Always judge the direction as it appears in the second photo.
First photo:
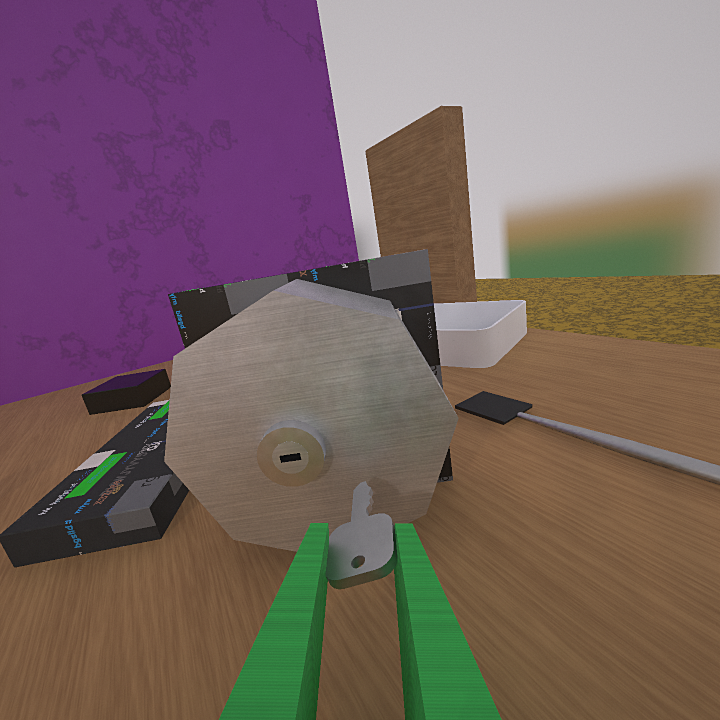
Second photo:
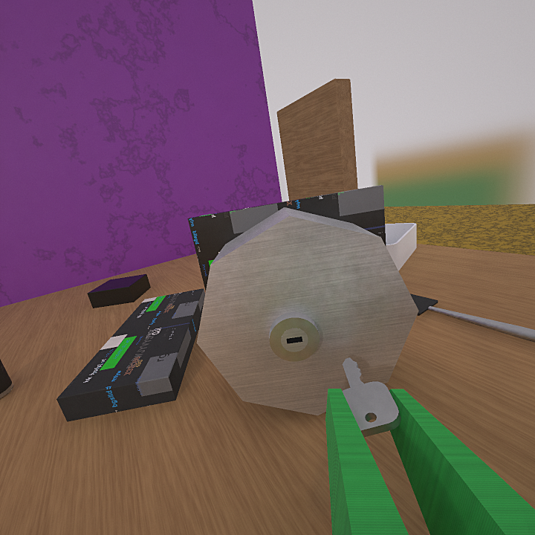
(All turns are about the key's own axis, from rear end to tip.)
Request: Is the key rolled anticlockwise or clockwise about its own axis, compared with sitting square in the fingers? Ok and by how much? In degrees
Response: 22° anticlockwise
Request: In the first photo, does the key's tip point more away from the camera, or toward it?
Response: Away
